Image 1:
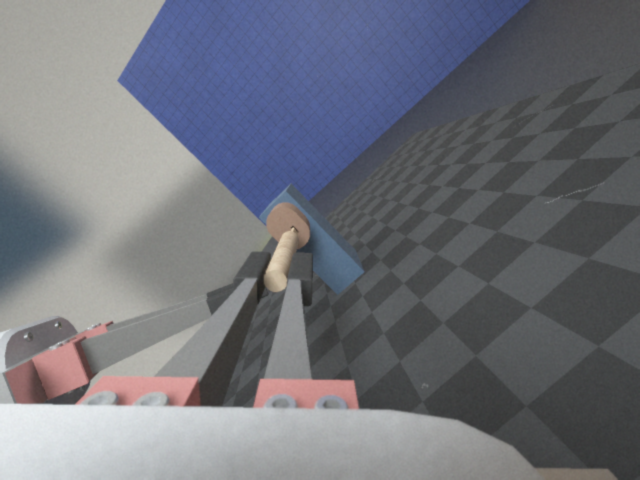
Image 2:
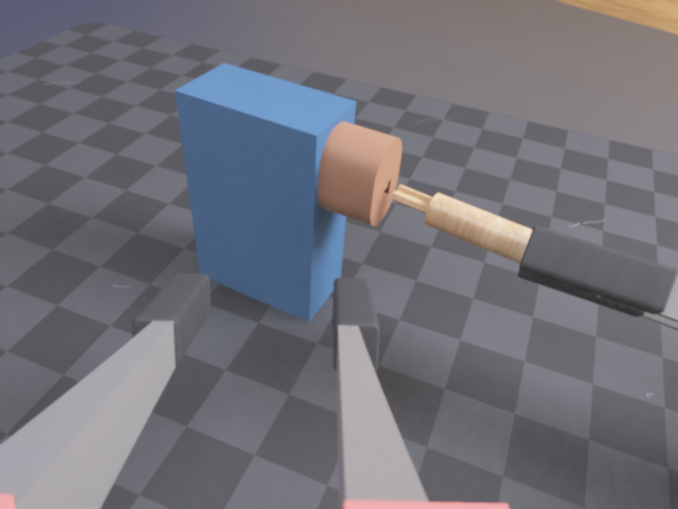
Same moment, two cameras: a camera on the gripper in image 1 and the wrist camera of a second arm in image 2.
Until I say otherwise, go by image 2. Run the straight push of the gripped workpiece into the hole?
Not yet. Tilt the gripped workpiece's back end 3° toward the top of the picture and 3° away from the viewer, pivoting on its leading end. Turn it 17° anticlockwise, as seen from its back end. Then guide it straight in.
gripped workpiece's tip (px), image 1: (292, 232)
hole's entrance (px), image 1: (292, 231)
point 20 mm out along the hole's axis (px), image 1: (290, 240)
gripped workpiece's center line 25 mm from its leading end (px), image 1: (287, 247)
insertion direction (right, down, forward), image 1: [-0.02, -0.27, 0.96]
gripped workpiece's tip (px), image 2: (395, 193)
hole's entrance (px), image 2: (386, 190)
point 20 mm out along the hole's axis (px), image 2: (448, 211)
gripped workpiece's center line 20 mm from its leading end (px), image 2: (456, 218)
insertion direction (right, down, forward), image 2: [-0.89, -0.34, 0.31]
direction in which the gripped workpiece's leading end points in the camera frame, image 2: [-0.85, -0.40, 0.35]
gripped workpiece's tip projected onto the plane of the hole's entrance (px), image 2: (386, 190)
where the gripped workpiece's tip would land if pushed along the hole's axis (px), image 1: (292, 231)
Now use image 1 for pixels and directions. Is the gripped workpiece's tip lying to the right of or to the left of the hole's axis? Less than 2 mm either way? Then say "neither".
neither
